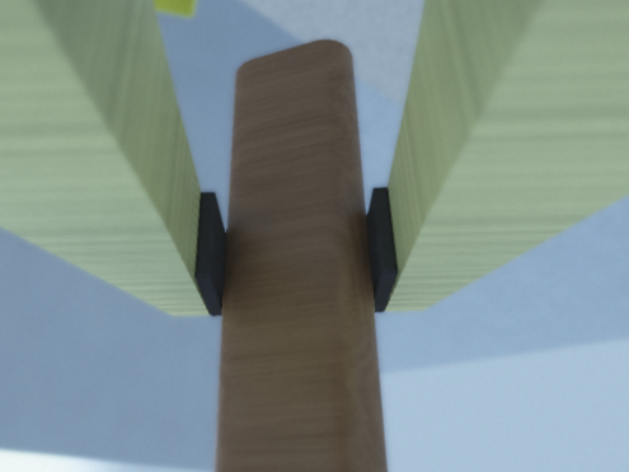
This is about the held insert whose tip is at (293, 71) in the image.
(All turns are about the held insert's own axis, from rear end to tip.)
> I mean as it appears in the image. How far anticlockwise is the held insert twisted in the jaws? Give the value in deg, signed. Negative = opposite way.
+18

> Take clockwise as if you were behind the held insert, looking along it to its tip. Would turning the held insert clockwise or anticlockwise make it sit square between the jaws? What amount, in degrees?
Clockwise, 18 degrees

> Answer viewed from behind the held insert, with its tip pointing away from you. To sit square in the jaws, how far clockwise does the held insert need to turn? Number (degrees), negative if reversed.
+18
